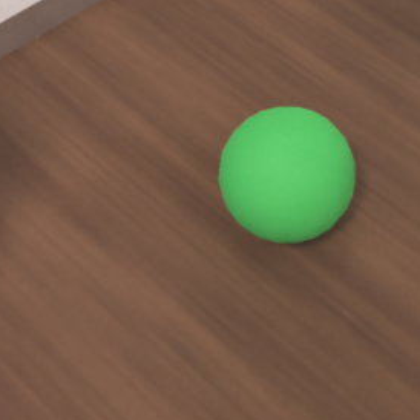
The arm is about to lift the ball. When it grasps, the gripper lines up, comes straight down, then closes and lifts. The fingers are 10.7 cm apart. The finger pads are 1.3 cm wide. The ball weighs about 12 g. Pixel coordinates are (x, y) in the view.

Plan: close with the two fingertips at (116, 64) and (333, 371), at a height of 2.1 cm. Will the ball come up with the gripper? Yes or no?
No
